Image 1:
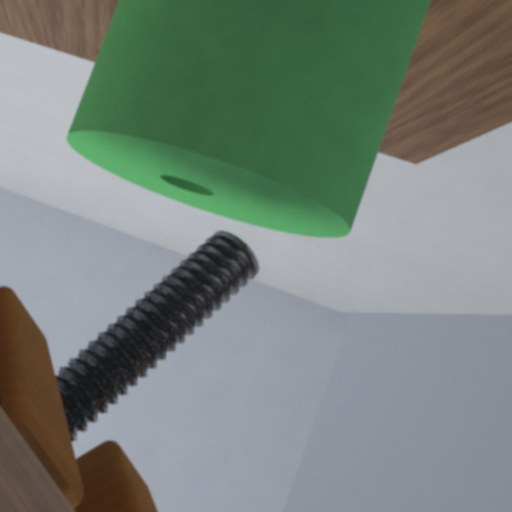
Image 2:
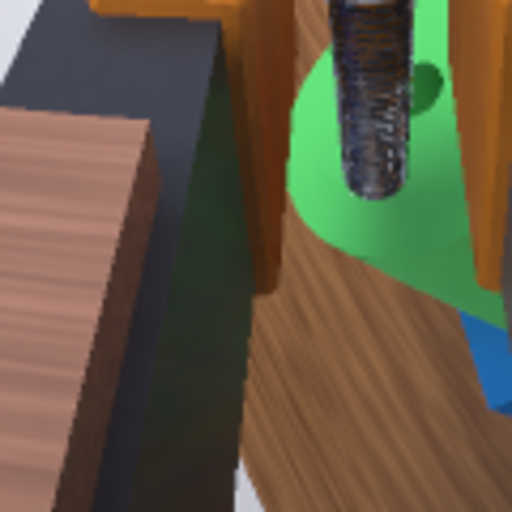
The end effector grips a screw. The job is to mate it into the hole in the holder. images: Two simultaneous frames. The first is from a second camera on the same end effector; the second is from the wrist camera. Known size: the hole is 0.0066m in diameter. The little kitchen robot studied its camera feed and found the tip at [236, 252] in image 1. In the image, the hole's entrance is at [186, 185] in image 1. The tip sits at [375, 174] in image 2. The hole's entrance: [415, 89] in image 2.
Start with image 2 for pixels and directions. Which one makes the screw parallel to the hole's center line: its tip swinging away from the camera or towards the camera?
towards
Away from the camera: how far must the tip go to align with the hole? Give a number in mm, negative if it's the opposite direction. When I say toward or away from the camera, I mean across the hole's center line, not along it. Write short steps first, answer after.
Image 2: tip at [375, 174], hole at [415, 89]
Image 1: tip at [236, 252], hole at [186, 185]
Let g be the gap along the axis, d the offset away from image 2's camera, and s the offset downward in image 2
s ≈ 9.1 mm
In image 2 it looks -2.4 mm out along the axis: 0.69 g + 0.73 d - 0.05 s = -2.4
In image 1 it looks 4.8 mm out along the axis: 0.98 g + 0.17 d - 0.04 s = 4.8
Solving: g = 6.9 mm, d = -9.1 mm
Answer: 9.1
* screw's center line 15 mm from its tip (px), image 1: [131, 346]
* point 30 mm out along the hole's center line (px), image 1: [98, 423]
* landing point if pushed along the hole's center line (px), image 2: [414, 199]
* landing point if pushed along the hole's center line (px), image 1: [259, 190]
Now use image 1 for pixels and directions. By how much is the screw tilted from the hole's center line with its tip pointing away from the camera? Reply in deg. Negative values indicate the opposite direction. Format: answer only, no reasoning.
23
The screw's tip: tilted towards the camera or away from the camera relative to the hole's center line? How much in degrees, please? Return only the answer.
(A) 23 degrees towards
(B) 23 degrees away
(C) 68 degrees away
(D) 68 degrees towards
B
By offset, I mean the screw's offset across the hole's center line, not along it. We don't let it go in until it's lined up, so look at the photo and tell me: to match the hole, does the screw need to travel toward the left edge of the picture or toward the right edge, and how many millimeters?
Toward the left edge, 7.4 mm
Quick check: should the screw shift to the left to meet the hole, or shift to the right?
It should shift to the left.
